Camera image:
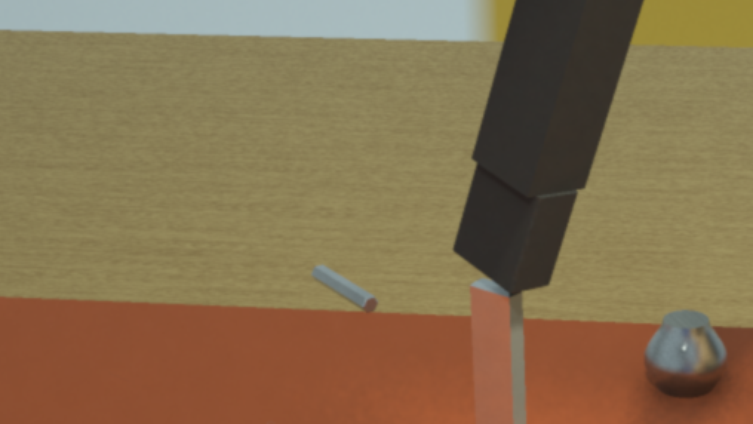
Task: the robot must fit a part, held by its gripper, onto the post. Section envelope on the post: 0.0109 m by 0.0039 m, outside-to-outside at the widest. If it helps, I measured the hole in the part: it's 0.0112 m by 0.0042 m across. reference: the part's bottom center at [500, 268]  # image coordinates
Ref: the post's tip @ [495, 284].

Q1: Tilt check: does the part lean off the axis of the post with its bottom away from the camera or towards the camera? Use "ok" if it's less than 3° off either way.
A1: away
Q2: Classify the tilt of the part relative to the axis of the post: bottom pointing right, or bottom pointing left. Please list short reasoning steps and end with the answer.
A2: Bottom at [500, 268]
50 mm back along its center line: [567, 40]
If it were straight, that would be at [492, 25]
The difference has a component of 74.6 px right
At about 5.26 px/mm, that's 74.6 / 5.26 = 14.2 mm
Its upper end leans asin(14.2 / 50) = 16° that way, so its bottom points left
So: left
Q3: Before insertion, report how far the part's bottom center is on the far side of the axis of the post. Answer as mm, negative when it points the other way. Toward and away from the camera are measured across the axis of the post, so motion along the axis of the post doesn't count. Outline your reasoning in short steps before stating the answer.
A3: Bottom at [500, 268], post at [495, 284]
Gap along the axis ≈ 4.0 mm
Pushed straight on, it lands at [501, 286]
Its miss has a component of 1.9 px towards the camera
Scale that way ≈ 1.86 px/mm
Offset = 1.9 / 1.86 = 1.0 mm
So: -1.0
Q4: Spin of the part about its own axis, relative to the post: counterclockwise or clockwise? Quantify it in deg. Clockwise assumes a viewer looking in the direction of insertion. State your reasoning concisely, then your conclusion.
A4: Across its bottom, its midline runs from [471, 246] to [530, 290]
Matched to the post, that would run from [468, 247] to [533, 289]
So it's rolled about 4° clockwise
So: clockwise, 4°
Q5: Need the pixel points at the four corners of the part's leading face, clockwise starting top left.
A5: [450, 250], [491, 242], [550, 286], [510, 295]
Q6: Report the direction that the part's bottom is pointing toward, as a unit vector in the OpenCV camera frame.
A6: [-0.30, 0.88, 0.36]
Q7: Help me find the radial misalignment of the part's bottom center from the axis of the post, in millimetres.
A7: 1.5 mm
